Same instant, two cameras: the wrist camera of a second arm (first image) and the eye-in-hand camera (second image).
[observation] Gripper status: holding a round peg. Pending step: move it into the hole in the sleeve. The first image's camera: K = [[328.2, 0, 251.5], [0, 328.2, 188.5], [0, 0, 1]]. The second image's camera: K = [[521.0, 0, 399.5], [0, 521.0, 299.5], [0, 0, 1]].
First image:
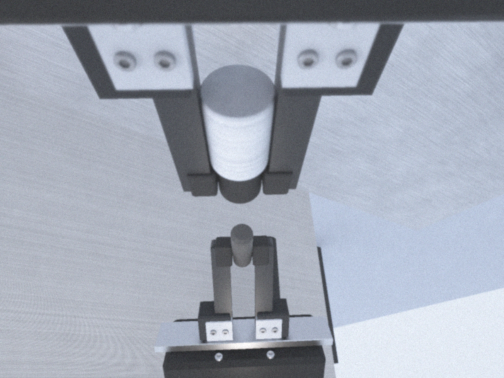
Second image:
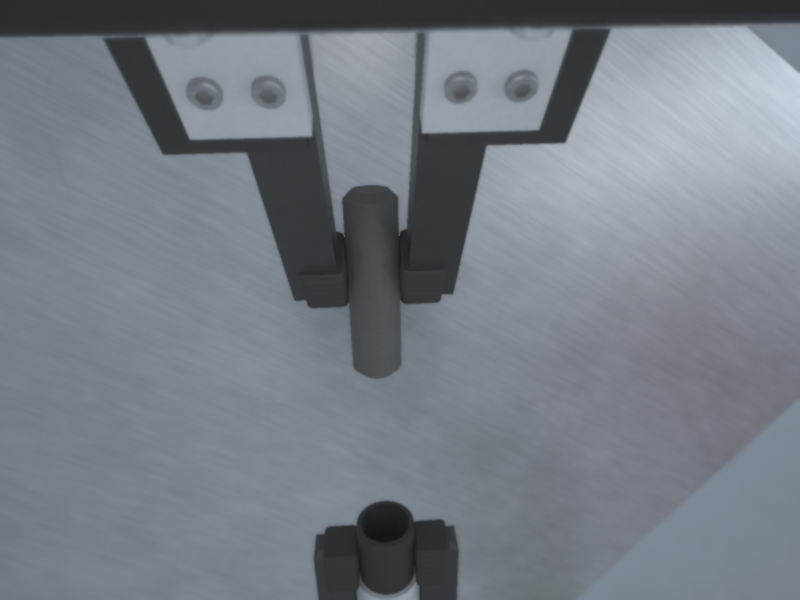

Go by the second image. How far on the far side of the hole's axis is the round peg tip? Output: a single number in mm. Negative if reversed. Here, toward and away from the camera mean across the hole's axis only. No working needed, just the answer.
0
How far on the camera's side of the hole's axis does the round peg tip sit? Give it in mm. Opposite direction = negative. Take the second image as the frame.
0
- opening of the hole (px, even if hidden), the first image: (240, 184)
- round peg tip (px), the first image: (241, 232)
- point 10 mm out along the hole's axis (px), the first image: (240, 196)
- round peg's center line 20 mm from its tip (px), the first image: (242, 245)
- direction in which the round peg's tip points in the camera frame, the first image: [0.02, -0.49, -0.87]
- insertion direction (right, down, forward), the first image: [0.02, -0.49, -0.87]
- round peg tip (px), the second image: (377, 369)
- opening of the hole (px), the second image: (385, 522)
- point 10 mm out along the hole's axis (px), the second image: (384, 496)
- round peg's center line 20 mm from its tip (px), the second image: (374, 298)
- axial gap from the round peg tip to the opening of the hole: 52 mm
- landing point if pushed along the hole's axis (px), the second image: (384, 521)
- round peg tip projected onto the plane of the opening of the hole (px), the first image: (240, 183)
